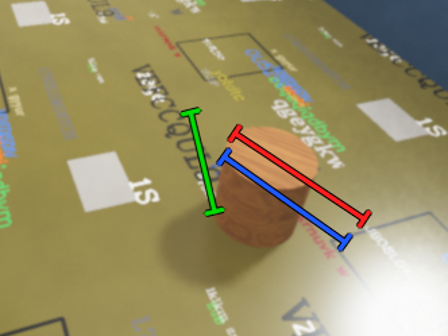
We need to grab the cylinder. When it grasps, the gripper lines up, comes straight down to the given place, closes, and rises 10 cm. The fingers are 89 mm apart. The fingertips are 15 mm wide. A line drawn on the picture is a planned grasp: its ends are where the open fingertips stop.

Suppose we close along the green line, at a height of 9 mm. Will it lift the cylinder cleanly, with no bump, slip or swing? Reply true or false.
false
